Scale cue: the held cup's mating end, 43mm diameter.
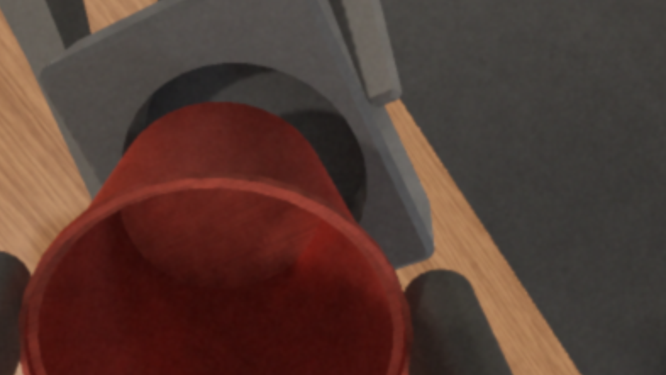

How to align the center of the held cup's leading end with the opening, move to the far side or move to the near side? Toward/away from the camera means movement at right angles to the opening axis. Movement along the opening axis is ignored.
Far side

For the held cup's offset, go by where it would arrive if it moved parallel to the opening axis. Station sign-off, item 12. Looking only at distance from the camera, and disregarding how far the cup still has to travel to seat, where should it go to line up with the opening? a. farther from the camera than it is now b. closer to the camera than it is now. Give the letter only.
a

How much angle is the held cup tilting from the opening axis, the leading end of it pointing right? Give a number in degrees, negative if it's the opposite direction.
-9
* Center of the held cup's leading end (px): (221, 200)
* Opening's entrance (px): (240, 181)
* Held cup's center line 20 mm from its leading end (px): (218, 254)
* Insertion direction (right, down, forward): [0.19, -0.38, 0.91]
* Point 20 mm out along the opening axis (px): (223, 227)
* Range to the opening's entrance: 17.2 cm
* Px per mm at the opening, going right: 4.6

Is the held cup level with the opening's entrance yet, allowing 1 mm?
No
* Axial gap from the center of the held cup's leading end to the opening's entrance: 12.0 mm
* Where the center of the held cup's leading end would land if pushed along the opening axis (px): (231, 174)
